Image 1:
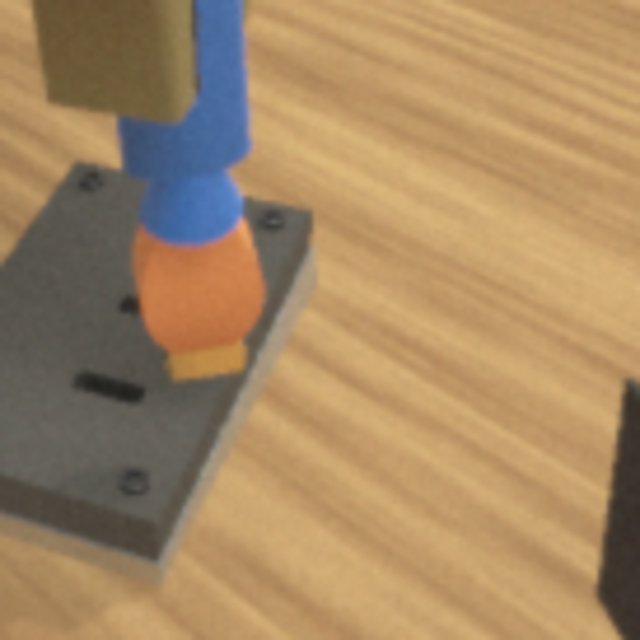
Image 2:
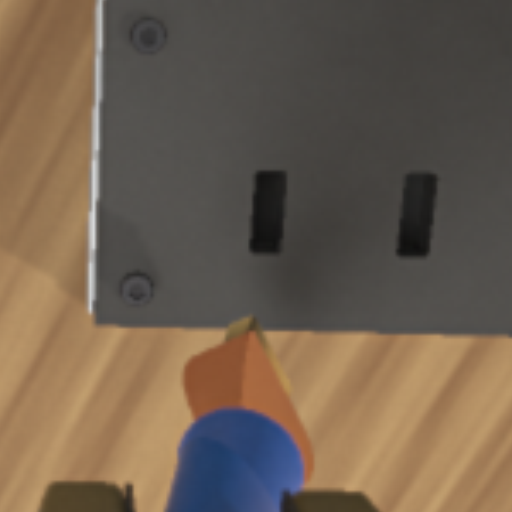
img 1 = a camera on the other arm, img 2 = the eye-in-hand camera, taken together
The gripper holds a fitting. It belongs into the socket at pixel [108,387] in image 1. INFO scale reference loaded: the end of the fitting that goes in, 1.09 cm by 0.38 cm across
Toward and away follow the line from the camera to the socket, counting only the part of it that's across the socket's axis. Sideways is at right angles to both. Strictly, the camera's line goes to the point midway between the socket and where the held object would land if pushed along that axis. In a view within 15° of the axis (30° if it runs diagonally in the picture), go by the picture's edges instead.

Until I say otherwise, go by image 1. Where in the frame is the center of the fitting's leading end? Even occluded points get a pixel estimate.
(205, 365)
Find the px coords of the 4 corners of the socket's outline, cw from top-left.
(79, 369), (148, 388), (138, 406), (69, 387)
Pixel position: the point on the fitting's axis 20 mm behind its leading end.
(197, 276)
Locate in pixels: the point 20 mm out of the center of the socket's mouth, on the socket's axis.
(104, 286)
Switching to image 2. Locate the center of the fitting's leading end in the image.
(259, 356)
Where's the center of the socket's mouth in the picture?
(268, 212)
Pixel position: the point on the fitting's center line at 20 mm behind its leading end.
(248, 416)
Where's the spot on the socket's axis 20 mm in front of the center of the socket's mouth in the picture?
(294, 252)
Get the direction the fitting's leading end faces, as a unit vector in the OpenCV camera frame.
[0.27, -0.30, 0.91]
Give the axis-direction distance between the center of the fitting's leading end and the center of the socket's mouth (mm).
11.3
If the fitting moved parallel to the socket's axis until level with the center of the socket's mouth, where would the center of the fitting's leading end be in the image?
(247, 327)
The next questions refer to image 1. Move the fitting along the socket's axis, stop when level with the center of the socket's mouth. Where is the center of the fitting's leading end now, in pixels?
(205, 422)
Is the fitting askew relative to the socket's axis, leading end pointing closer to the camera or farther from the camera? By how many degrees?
11° farther
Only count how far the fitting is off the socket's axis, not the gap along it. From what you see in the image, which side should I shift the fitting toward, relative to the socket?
The left
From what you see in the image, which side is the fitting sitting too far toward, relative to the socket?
The right
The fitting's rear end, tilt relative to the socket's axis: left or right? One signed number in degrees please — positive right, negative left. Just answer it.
-4
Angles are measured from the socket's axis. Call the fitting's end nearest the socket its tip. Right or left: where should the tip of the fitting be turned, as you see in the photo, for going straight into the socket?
left
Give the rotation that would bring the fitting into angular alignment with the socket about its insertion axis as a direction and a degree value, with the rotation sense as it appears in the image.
clockwise 30 deg
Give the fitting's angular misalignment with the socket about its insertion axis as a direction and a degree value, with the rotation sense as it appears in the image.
anticlockwise 30 deg
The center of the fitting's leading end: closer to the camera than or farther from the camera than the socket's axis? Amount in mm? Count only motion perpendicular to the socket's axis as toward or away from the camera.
7.3 mm closer
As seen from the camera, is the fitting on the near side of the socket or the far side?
near
